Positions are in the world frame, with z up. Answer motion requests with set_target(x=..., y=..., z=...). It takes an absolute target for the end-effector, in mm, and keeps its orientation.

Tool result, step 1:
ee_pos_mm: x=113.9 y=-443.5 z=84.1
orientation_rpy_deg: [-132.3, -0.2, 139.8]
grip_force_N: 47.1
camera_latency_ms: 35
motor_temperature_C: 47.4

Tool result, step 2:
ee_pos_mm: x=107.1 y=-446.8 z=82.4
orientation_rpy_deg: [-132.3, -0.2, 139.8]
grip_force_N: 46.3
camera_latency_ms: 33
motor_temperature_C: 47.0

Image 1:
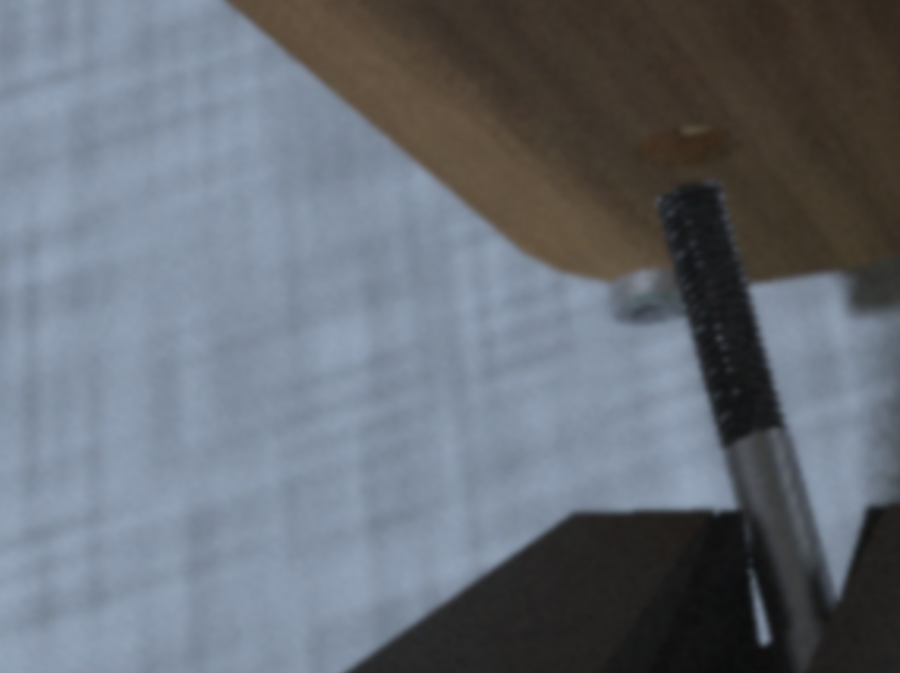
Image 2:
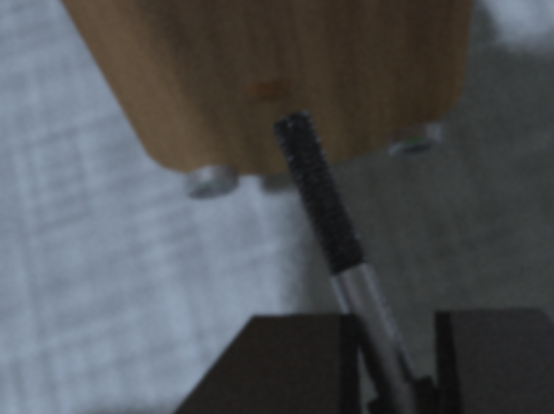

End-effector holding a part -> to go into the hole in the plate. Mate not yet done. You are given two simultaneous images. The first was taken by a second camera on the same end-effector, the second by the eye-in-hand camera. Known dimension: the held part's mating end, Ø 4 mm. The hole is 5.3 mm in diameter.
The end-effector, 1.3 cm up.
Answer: set_target(x=107.1, y=-446.8, z=95.4)
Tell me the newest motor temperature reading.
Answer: 47.0 C
